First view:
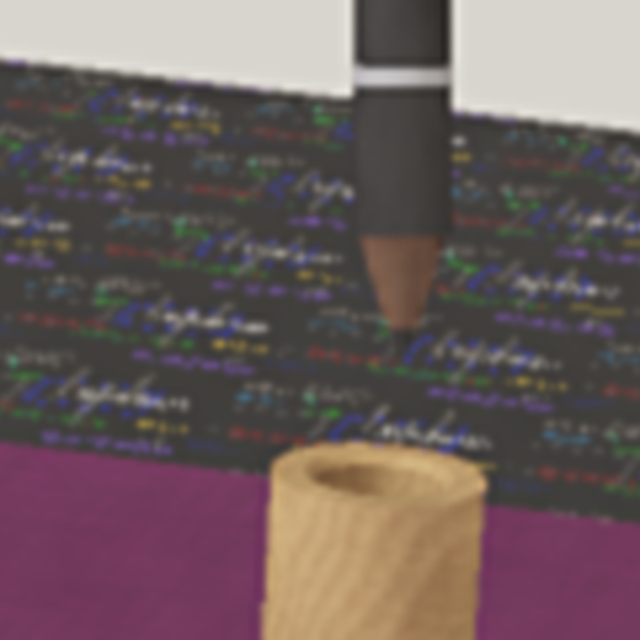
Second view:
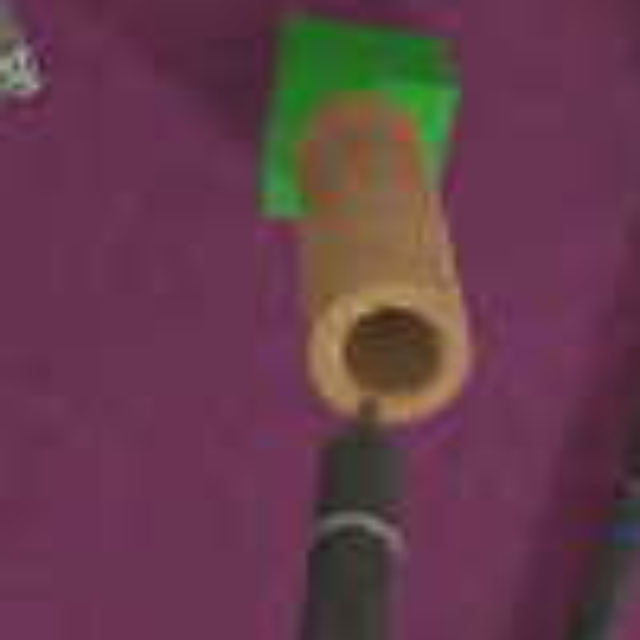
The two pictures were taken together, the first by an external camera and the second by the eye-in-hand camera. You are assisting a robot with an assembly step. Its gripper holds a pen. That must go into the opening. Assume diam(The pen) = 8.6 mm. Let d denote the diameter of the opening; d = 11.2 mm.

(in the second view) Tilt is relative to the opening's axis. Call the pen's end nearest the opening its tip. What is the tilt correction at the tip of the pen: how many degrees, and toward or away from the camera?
6° away from the camera

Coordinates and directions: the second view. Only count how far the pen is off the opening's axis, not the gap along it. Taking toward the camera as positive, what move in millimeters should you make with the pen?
-0.8 mm

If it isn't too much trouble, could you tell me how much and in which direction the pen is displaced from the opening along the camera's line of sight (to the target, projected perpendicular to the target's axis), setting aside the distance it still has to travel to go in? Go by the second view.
0.8 mm toward the camera

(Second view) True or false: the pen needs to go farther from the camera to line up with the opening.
True

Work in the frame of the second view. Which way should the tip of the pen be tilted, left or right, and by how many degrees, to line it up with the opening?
Left, 8 degrees

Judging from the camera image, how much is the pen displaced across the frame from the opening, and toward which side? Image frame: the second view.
2.9 mm toward the left

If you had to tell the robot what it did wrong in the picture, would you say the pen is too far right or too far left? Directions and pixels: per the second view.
I'd say it's too far left.
